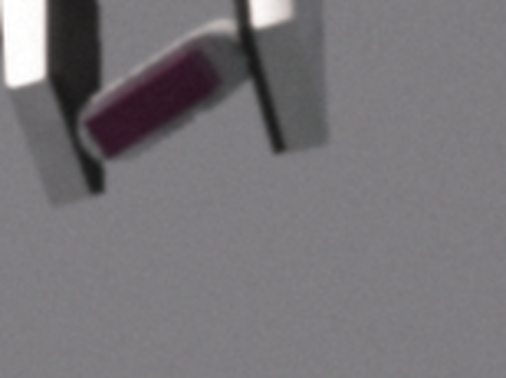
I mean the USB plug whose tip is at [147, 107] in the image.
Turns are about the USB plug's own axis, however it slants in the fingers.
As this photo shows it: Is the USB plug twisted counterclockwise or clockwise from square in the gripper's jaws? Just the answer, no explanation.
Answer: Counterclockwise
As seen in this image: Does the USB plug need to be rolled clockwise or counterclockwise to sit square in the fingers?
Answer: Clockwise
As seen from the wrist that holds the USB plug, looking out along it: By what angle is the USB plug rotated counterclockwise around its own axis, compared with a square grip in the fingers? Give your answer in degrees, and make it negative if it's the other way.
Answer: -20
